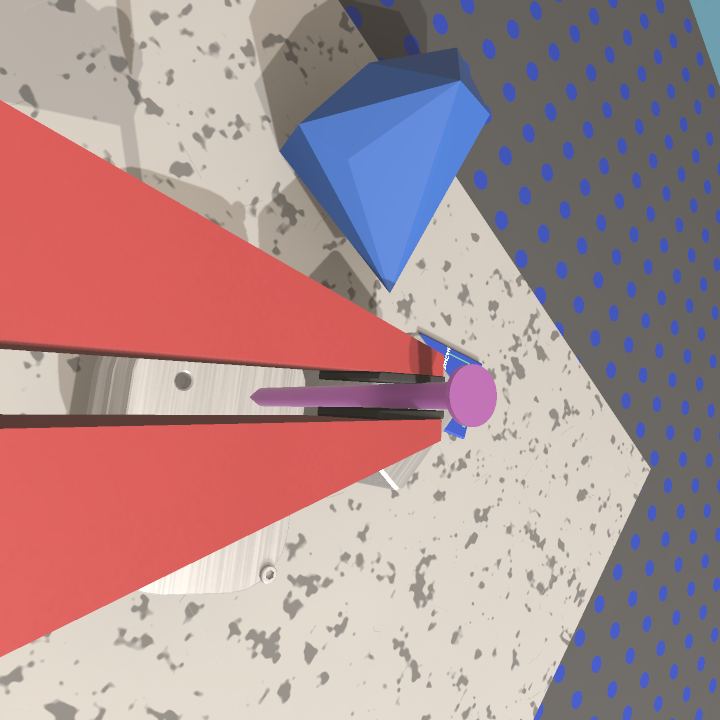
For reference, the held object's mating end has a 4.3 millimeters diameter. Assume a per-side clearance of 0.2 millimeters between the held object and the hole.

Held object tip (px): (251, 397)
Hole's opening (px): (183, 380)
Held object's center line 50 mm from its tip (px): (365, 396)
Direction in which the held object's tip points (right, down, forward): [-0.54, 0.05, 0.84]
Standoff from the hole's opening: 31.6 mm
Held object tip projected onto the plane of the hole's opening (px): (194, 393)
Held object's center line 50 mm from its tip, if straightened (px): (382, 404)
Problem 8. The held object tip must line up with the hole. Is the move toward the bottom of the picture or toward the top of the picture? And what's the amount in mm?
Up, 3.5 mm
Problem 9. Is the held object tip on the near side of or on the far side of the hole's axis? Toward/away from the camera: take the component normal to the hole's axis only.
Far side
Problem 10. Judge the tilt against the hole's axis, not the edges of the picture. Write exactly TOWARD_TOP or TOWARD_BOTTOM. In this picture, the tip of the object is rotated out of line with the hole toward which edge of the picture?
TOWARD_BOTTOM
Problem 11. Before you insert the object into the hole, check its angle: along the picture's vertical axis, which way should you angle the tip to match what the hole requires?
Up
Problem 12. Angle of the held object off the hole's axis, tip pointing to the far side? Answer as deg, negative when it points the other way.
5
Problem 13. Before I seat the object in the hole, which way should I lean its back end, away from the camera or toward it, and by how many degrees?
Away from the camera, by 5 degrees.
